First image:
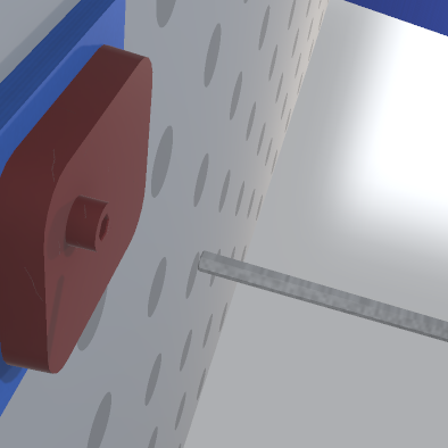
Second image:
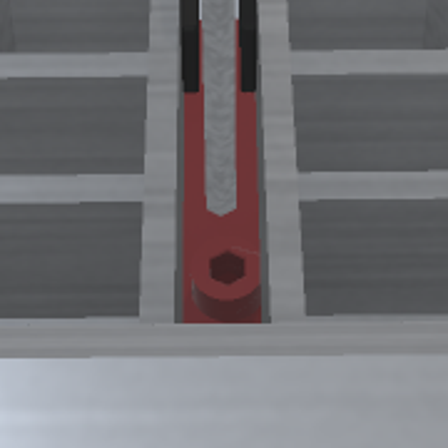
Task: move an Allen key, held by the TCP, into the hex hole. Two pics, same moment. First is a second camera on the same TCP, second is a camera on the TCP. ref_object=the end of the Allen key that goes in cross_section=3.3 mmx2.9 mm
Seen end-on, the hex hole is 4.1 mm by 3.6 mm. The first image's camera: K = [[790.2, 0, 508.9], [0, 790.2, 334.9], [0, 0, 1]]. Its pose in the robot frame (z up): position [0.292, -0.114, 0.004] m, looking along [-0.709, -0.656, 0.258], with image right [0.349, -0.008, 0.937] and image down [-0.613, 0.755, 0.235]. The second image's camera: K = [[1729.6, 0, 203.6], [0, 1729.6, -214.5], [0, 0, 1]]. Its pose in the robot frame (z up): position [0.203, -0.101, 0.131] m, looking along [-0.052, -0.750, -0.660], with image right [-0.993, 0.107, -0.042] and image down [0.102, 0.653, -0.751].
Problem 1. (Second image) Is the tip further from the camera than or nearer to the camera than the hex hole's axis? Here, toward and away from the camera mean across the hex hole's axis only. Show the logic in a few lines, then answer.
The second image: tip at [221, 202], hex hole at [227, 267]
The first image: tip at [200, 260], hex hole at [104, 227]
Let g be the gap along the axis, d the offset away from the second image's camera, and s the offset to the right in the second image
s ≈ -0.2 mm
In the second image it looks 6.1 mm out along the axis: 0.55 g + 0.84 d = 6.1
In the first image it looks 13.7 mm out along the axis: 0.97 g + 0.16 d + 0.15 s = 13.7
Solving: g = 14.5 mm, d = -2.2 mm
Final answer: Nearer
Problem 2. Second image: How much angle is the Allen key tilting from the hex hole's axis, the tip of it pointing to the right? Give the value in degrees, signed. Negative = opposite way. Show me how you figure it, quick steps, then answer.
Tip at [221, 202]
20 mm back along its center line: [219, 76]
If it were straight, that would be at [213, 72]
The difference has a component of 6.1 px to the right
At about 11.05 px/mm, that's 6.1 / 11.05 = 0.6 mm
Its rear end leans asin(0.6 / 20) = 2° that way, so its tip points to the left
Final answer: -2
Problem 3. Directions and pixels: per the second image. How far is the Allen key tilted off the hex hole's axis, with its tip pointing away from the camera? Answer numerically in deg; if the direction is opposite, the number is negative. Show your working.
If it were straight, the Allen key would be seen about 35° from end-on
It's seen about 34° from end-on
Its rear end leans 35 - 34 = 1° nearer to the camera, so its tip points further from the camera
Final answer: 1
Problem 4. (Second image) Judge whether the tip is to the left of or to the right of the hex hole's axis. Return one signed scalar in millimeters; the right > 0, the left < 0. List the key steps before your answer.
Tip at [221, 202], hex hole at [227, 267]
Gap along the axis ≈ 14.5 mm
Pushed straight in, it lands at [226, 285]
Its miss has a component of 2.3 px to the left
Scale that way ≈ 9.6 px/mm
Offset = 2.3 / 9.6 = 0.2 mm
Final answer: -0.2
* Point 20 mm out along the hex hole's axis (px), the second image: [220, 150]
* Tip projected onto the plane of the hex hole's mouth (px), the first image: [99, 235]
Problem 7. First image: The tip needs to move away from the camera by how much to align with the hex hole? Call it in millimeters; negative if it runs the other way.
1.7
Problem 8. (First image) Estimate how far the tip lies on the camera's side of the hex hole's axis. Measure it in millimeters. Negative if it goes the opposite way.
1.7
